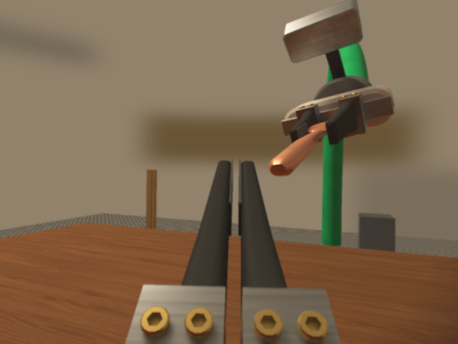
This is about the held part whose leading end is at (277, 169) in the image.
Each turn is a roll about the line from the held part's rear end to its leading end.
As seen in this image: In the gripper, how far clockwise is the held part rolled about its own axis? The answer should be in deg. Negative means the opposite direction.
3
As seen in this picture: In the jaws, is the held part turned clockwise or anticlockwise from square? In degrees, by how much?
clockwise, 3°
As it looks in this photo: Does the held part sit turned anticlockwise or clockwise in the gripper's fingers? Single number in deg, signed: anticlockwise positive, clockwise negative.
-3
